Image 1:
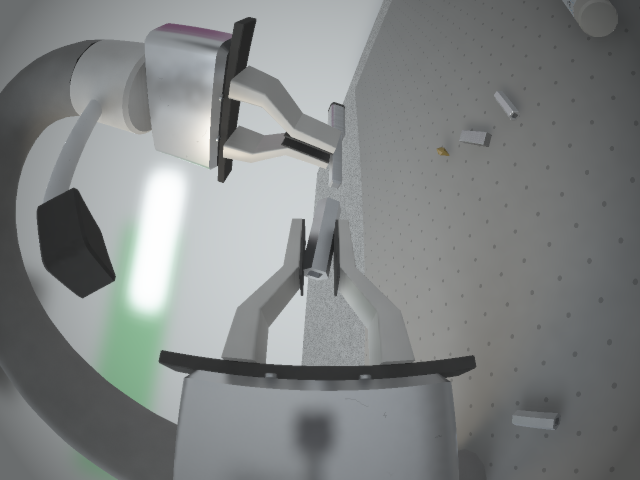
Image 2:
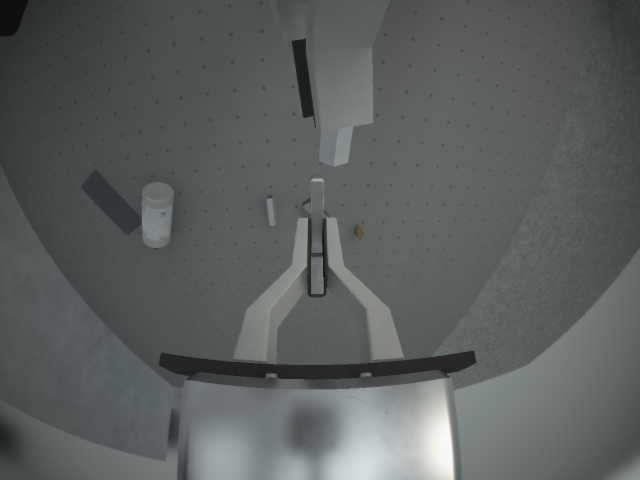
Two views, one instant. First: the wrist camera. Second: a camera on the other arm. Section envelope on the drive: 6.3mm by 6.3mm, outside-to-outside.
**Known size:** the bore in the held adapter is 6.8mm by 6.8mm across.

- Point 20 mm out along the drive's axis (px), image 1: [334, 212]
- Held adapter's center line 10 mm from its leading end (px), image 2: [335, 138]
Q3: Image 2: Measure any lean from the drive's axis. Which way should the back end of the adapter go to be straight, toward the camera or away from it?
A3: Away from the camera, by 7.1°.
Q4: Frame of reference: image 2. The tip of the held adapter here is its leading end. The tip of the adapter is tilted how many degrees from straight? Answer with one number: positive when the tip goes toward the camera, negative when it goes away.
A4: -7.1°
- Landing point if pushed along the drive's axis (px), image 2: [332, 176]
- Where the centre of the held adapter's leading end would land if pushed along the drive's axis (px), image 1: [330, 192]
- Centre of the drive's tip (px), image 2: [317, 176]
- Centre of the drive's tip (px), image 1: [335, 185]
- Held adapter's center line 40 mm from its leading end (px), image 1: [316, 265]
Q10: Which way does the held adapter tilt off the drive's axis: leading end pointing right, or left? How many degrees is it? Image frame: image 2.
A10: Left, 3.0 deg
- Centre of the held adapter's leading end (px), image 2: [333, 158]
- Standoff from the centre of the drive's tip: 10 mm
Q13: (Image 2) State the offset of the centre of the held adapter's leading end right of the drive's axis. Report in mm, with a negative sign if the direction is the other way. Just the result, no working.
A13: 7
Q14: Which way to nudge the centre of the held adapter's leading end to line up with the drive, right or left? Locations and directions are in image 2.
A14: Left
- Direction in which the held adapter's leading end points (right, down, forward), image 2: [-0.06, 0.65, 0.75]
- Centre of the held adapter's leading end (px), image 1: [329, 204]
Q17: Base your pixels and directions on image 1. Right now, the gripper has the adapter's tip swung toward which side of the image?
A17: Right
